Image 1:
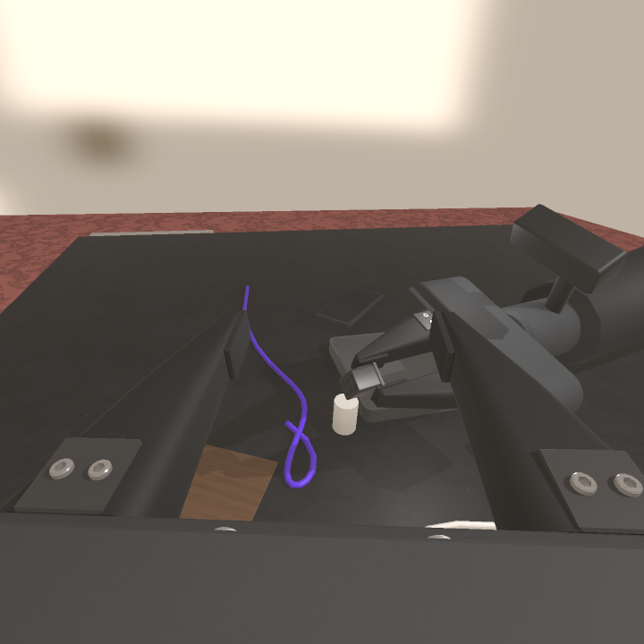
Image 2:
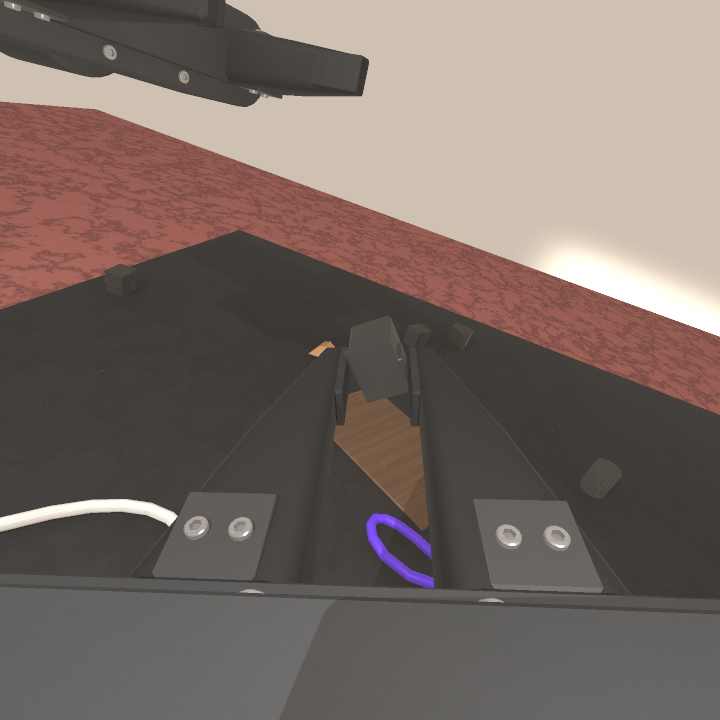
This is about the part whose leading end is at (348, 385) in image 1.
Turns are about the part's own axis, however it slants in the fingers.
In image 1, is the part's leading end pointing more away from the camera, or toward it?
Toward
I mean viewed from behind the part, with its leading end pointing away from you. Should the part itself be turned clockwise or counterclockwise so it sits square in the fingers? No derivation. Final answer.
Clockwise
